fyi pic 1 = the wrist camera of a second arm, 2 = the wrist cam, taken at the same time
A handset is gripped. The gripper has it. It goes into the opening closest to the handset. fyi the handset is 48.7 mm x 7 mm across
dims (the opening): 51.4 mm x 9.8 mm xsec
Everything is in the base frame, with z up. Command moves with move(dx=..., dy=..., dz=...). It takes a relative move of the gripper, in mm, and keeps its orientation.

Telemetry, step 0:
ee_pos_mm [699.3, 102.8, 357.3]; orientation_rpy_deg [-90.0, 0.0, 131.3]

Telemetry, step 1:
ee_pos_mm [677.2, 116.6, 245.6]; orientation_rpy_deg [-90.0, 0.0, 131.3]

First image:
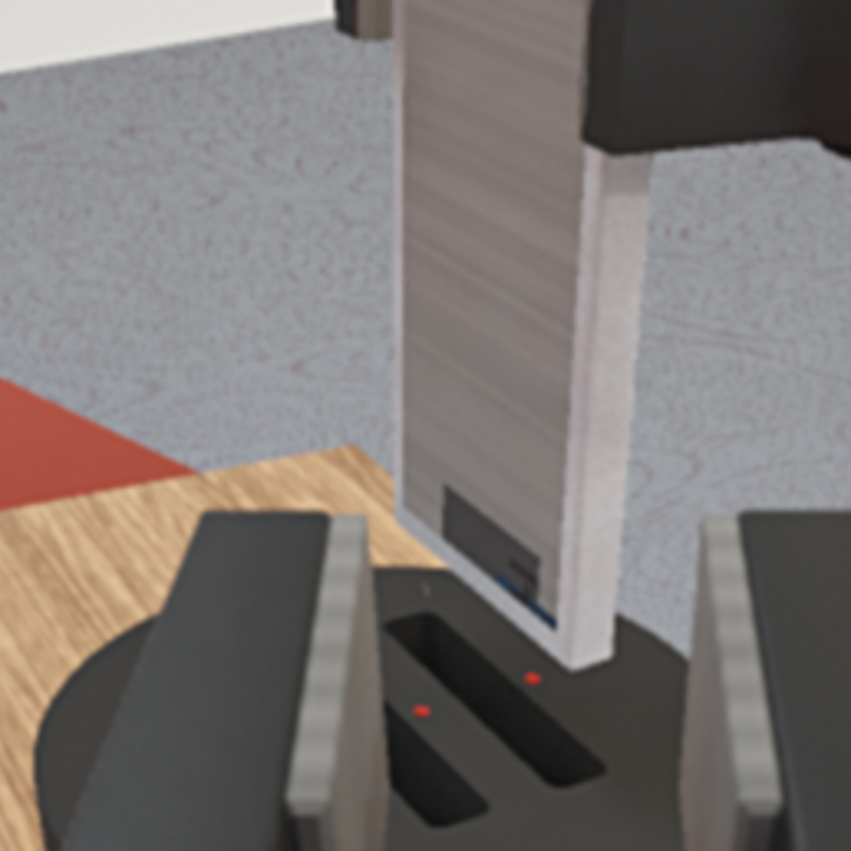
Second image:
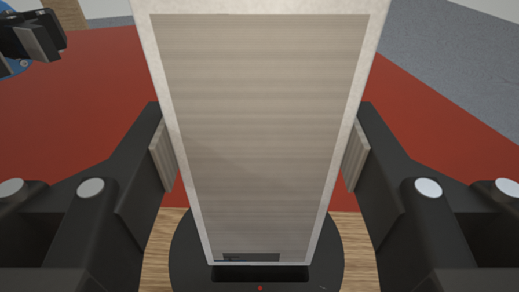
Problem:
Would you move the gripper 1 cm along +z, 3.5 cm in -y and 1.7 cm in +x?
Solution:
move(dx=17.0, dy=-35.0, dz=10.0)
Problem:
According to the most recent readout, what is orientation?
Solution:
[-90.0, 0.0, 131.3]
